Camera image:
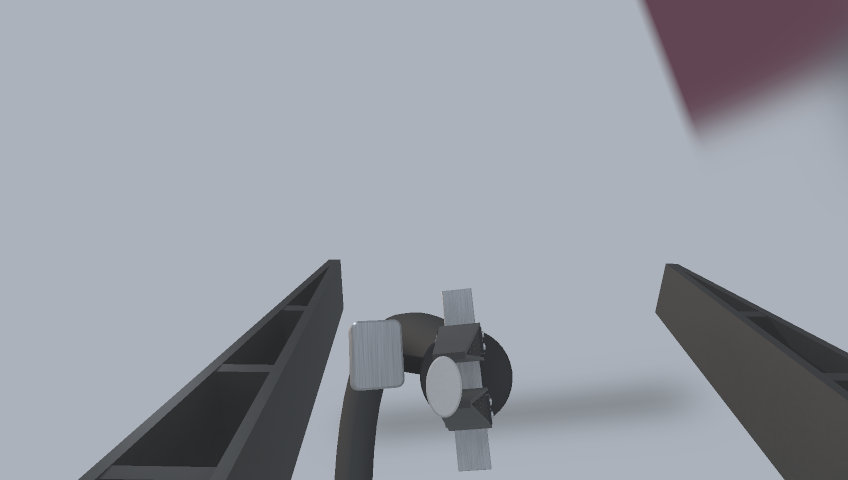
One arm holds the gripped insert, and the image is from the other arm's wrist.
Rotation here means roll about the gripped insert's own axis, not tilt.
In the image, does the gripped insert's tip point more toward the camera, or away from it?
Toward

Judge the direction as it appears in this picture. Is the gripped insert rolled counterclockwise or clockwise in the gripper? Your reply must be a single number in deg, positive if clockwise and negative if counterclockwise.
4

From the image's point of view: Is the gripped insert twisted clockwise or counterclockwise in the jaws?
Clockwise
